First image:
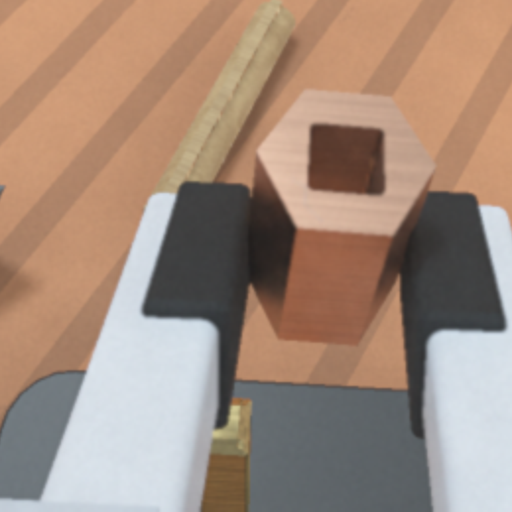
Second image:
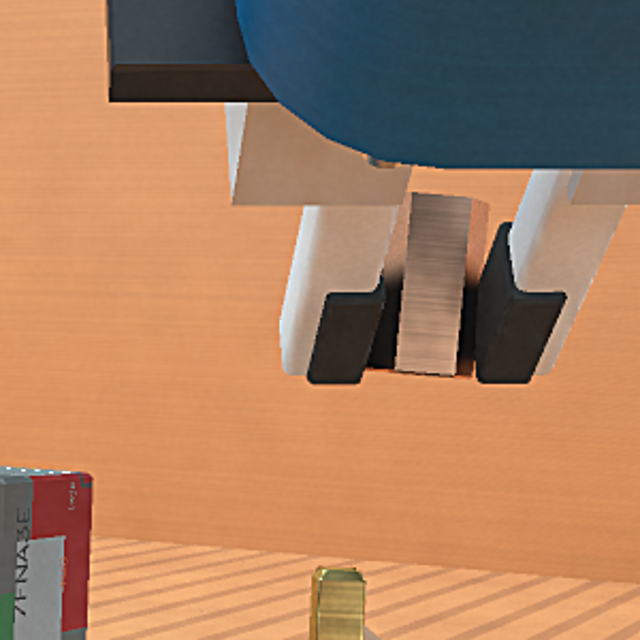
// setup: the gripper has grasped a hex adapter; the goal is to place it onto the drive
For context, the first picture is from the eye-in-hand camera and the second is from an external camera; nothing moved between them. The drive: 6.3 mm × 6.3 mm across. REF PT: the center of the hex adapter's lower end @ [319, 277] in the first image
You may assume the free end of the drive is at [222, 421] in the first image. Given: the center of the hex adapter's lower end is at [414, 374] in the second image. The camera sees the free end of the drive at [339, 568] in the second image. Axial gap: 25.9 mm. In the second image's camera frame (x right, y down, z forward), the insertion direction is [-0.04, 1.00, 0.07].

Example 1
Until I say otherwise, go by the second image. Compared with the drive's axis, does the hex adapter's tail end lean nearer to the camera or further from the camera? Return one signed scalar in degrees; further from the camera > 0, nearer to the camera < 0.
1
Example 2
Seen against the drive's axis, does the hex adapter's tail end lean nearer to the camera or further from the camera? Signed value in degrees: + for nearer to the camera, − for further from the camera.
-1
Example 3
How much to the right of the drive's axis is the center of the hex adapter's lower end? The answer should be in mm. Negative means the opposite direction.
8.4
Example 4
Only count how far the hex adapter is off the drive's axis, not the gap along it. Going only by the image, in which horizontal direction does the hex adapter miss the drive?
Rightward
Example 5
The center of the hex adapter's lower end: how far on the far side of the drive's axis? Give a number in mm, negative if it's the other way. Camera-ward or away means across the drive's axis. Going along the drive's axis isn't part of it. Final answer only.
8.0
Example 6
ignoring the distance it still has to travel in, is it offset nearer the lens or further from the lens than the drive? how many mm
further from the lens, 8.0 mm
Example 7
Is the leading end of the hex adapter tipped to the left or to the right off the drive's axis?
left
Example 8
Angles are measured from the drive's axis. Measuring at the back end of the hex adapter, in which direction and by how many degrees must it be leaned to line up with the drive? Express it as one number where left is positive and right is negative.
+2°
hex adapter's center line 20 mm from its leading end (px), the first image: [342, 178]
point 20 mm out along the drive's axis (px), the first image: [220, 355]
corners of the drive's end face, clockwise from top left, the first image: [203, 397], [246, 399], [242, 446], [197, 444]
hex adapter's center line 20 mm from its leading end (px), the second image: [428, 225]
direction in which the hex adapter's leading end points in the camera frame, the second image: [-0.08, 0.99, 0.07]
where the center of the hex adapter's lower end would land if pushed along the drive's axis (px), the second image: [403, 566]
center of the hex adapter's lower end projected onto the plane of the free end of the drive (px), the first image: [308, 371]
